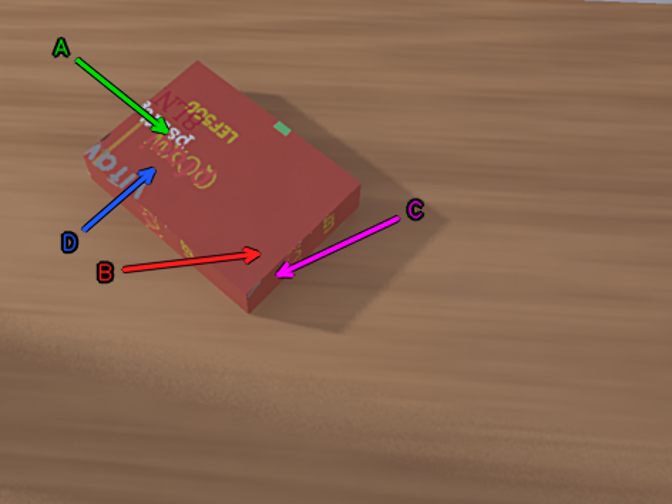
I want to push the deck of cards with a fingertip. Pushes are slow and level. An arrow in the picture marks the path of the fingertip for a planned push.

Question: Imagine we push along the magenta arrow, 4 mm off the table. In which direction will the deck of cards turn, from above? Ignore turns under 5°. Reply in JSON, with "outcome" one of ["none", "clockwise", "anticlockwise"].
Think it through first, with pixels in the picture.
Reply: The push goes from [397, 218] to [278, 274].
In the picture, it goes mostly left.
The center of mass is at [221, 180]. Projected to the push's height, it's at [222, 186].
The push's line passes below the center of mass.
Pushing left, below the center of mass, turns it clockwise.
Answer: {"outcome": "clockwise"}
